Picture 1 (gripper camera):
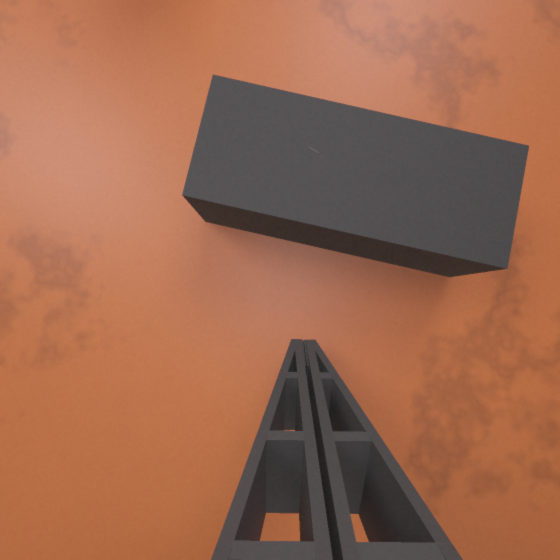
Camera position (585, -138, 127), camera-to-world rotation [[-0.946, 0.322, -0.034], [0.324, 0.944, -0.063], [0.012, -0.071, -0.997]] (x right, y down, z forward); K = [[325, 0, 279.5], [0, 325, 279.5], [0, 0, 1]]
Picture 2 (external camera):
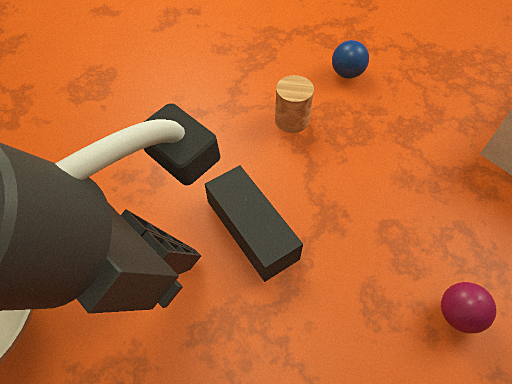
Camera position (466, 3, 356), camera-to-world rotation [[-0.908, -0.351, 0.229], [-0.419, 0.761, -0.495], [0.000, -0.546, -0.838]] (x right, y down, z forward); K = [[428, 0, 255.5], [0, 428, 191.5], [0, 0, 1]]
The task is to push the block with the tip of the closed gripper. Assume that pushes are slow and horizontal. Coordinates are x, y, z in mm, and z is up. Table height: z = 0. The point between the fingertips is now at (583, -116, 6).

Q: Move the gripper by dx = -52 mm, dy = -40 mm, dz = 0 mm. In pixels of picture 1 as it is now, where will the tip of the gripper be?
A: (397, 211)

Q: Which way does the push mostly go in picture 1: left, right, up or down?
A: up

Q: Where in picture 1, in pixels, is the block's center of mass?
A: (346, 188)

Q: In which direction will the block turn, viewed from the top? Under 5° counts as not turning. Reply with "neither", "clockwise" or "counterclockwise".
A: counterclockwise
